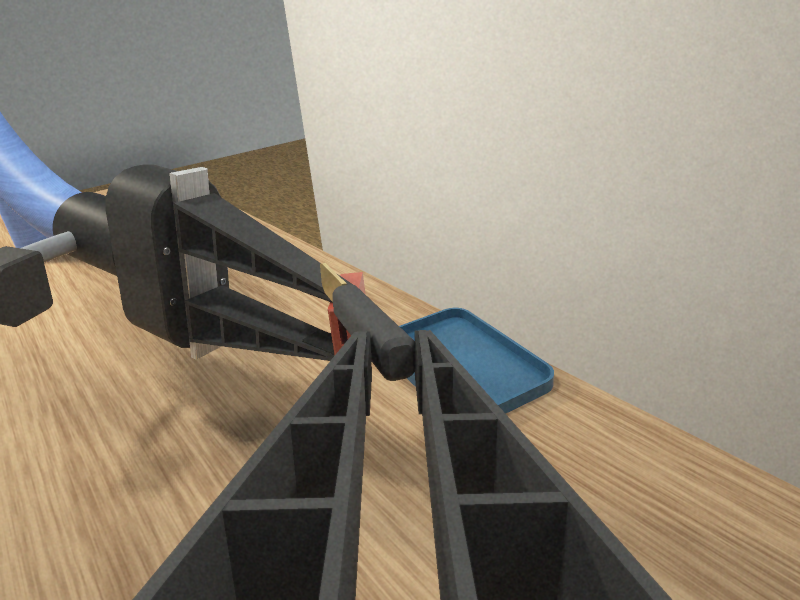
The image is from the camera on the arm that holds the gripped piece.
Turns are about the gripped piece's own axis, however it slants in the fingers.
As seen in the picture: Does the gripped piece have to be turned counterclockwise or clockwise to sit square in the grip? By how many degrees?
2° clockwise
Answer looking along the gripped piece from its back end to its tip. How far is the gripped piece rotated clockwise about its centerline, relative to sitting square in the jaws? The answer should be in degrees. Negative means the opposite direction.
-2
